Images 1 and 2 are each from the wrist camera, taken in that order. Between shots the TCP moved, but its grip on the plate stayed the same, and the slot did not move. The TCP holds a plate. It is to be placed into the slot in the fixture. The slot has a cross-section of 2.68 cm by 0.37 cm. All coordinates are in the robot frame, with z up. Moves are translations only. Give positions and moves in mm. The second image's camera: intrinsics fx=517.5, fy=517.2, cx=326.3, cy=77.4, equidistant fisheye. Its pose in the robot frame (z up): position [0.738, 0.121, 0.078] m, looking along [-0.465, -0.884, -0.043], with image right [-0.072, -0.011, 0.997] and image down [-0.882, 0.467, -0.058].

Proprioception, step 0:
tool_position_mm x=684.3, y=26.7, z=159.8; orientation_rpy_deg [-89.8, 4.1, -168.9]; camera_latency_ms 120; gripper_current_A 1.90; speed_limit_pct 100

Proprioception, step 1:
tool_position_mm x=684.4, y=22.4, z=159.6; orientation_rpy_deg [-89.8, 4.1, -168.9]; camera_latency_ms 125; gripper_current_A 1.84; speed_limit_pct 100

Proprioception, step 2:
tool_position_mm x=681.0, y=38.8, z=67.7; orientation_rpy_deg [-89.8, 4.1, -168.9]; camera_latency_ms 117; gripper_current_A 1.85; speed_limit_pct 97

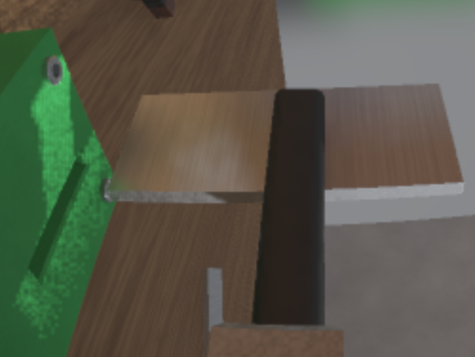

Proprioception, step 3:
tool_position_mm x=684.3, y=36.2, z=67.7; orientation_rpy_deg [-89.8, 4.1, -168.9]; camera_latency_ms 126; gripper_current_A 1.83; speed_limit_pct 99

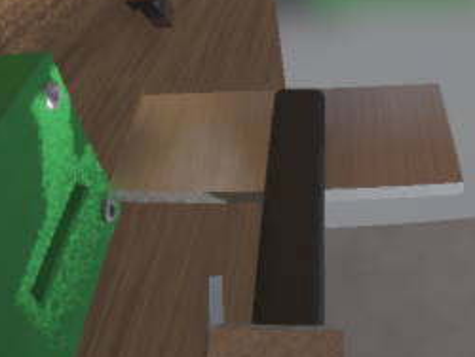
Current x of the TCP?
684.3 mm

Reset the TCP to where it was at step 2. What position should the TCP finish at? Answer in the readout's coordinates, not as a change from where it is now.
x=681.0, y=38.8, z=67.7

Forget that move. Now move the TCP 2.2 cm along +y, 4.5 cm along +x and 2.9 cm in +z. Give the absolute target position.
x=729.3, y=58.2, z=96.7
